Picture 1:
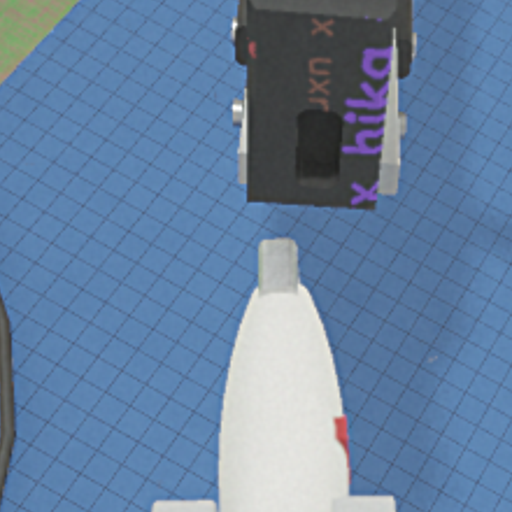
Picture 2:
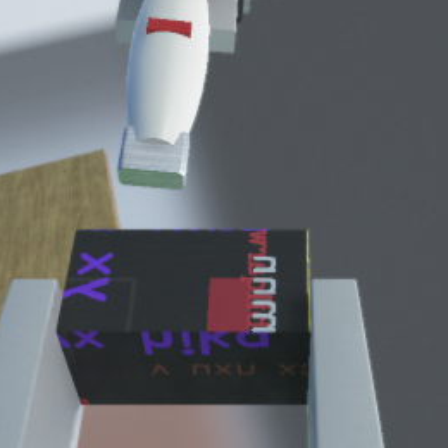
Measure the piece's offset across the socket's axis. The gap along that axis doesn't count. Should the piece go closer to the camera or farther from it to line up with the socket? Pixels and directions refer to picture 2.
Closer

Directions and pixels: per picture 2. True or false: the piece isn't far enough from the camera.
False

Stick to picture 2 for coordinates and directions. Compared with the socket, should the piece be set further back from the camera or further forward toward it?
Further forward

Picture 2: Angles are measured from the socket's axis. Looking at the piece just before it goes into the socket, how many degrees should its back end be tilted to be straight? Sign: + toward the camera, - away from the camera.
-3°

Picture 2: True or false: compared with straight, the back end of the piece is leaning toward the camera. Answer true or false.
true

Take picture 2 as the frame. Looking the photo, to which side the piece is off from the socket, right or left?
Left
